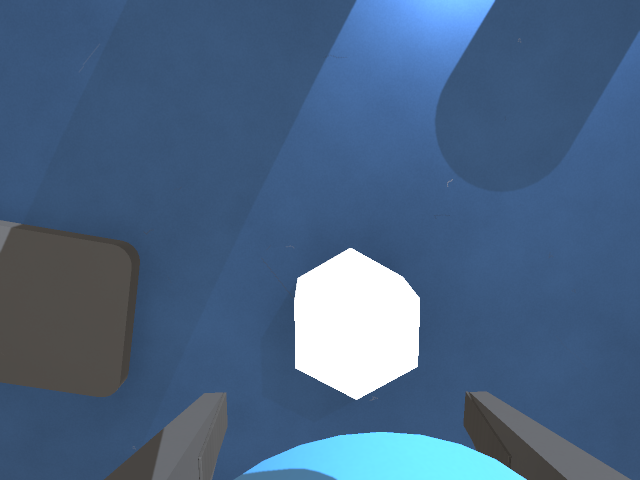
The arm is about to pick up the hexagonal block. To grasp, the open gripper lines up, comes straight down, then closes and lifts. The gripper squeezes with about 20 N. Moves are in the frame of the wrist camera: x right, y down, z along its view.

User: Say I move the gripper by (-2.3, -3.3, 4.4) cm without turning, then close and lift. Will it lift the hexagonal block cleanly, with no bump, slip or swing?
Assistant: No

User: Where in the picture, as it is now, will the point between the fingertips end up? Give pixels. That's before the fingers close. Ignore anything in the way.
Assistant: (283, 285)

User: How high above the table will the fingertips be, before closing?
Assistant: 1.4 cm
